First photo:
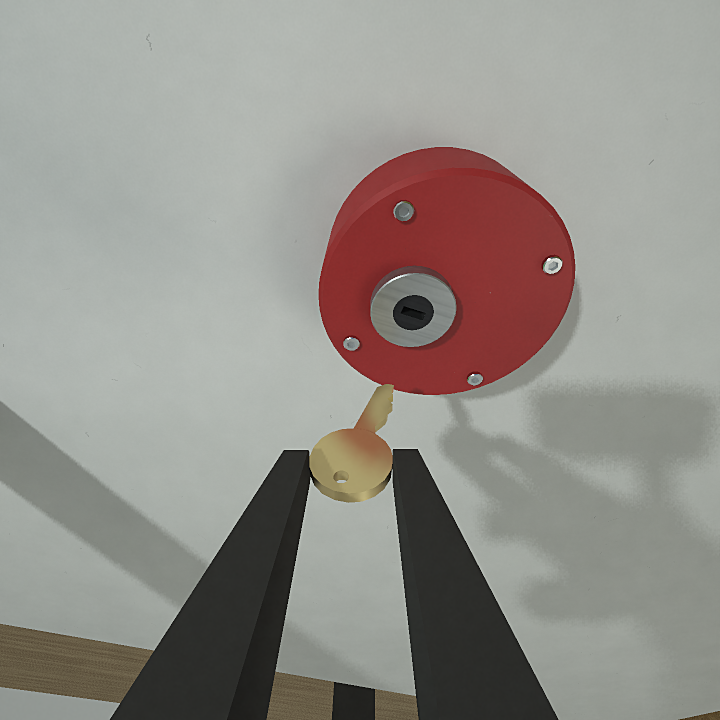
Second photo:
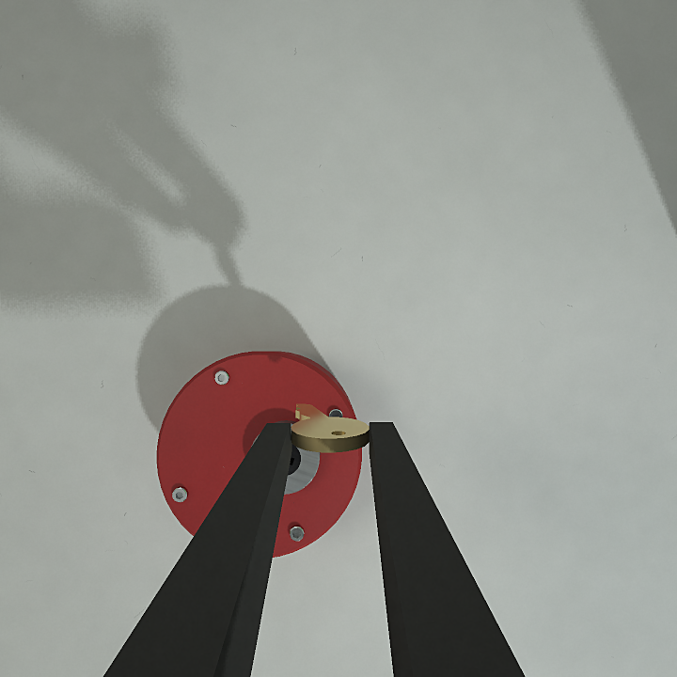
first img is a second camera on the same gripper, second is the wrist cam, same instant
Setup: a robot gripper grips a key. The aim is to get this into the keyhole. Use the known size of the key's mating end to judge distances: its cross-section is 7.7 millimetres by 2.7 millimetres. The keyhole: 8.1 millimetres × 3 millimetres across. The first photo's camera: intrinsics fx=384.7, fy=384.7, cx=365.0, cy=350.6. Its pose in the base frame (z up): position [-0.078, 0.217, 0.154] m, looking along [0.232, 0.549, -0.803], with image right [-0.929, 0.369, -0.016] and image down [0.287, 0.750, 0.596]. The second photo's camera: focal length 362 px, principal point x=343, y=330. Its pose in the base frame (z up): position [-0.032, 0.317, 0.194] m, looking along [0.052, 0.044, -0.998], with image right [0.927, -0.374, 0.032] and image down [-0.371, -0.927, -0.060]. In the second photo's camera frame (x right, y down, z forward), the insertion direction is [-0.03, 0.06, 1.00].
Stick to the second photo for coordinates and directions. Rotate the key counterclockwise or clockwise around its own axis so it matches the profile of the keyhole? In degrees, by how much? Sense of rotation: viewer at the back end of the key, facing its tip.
19 degrees clockwise
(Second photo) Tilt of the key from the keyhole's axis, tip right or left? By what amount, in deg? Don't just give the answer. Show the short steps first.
Tip at x=299, y=407
30 mm back along its center line: x=324, y=427
If it were straight, that would be at x=290, y=422
The difference has a component of 33.6 px right
At about 3.32 px/mm, that's 33.6 / 3.32 = 10.1 mm
Its back end leans asin(10.1 / 30) = 20° that way, so its tip points left
=> 20 degrees left
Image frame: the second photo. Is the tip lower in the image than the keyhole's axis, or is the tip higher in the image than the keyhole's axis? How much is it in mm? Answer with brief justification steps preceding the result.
Tip at x=299, y=407, keyhole at x=284, y=458
Gap along the axis ≈ 12.1 mm
Pushed straight in, it lands at x=301, y=402
Its miss has a component of 55.9 px up in the image
Scale that way ≈ 2.46 px/mm
Offset = 55.9 / 2.46 = 22.7 mm
=> 22.7 mm higher
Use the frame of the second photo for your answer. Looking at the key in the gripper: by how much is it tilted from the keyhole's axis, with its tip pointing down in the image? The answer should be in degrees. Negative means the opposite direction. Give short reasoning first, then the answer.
Tip at x=299, y=407
30 mm back along its center line: x=324, y=427
If it were straight, that would be at x=290, y=422
The difference has a component of 6.7 px down in the image
At about 3.36 px/mm, that's 6.7 / 3.36 = 2.0 mm
Its back end leans asin(2.0 / 30) = 4° that way, so its tip points up in the image
=> -4
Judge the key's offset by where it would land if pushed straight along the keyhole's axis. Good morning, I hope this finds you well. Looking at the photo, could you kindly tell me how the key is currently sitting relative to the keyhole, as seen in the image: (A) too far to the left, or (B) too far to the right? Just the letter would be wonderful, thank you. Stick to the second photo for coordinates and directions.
B
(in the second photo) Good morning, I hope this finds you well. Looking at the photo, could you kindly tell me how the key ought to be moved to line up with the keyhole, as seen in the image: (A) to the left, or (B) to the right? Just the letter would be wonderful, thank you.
A
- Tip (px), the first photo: x=390, y=387
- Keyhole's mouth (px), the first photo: x=413, y=313
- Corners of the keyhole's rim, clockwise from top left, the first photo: x=403, y=306, x=426, y=313, x=422, y=320, x=400, y=313
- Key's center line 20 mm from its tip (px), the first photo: x=370, y=425
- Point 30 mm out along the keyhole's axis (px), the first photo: x=422, y=369
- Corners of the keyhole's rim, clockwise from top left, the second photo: x=276, y=452, x=294, y=458, x=292, y=465, x=273, y=459
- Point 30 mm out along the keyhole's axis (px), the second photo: x=272, y=485
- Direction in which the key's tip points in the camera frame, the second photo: [-0.37, -0.01, 0.93]
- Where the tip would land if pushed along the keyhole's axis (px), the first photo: x=389, y=365
